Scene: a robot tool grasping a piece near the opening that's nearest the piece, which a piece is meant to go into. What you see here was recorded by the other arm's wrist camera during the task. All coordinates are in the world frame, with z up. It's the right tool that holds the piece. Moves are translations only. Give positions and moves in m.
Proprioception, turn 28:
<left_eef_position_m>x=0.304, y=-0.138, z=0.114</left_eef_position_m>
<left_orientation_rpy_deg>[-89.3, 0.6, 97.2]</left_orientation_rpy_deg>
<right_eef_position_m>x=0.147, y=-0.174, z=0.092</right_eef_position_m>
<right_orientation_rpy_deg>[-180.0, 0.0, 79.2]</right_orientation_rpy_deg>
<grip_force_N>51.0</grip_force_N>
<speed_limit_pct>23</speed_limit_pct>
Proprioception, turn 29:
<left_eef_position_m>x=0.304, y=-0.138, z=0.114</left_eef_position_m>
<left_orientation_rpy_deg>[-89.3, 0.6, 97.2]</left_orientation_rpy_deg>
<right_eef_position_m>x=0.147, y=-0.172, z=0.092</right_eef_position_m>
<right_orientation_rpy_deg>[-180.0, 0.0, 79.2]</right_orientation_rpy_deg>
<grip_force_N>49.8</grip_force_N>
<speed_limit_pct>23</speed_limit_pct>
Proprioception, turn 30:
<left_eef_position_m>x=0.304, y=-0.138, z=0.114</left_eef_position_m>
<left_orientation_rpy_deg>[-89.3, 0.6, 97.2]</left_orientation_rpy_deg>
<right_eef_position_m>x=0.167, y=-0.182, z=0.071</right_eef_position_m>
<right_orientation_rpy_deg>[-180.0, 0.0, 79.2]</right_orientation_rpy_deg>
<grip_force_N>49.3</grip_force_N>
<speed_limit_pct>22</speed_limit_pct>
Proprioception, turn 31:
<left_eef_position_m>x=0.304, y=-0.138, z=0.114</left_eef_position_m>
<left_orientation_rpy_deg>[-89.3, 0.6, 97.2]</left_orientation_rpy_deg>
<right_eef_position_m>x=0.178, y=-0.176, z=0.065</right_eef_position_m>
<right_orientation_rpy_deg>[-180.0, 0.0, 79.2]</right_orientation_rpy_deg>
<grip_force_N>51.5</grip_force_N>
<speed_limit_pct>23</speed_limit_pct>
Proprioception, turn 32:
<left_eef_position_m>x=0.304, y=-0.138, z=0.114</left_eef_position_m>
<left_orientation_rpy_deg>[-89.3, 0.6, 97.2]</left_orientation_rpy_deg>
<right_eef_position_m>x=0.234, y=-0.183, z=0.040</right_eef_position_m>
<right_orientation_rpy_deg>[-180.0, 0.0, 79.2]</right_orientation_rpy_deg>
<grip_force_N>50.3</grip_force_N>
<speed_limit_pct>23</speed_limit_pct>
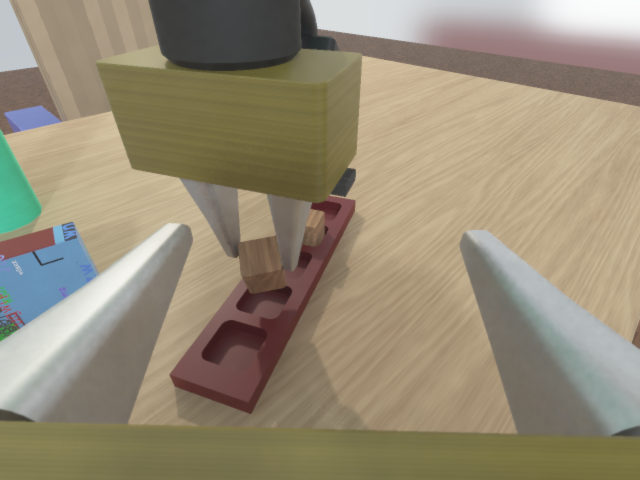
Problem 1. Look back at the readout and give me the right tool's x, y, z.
x=0.234, y=-0.183, z=0.040

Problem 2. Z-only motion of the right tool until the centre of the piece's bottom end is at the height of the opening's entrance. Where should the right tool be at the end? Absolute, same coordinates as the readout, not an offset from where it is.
x=0.234, y=-0.183, z=0.026

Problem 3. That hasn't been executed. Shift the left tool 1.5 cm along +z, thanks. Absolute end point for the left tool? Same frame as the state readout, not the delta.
x=0.304, y=-0.138, z=0.129

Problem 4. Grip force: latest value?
50.3 N
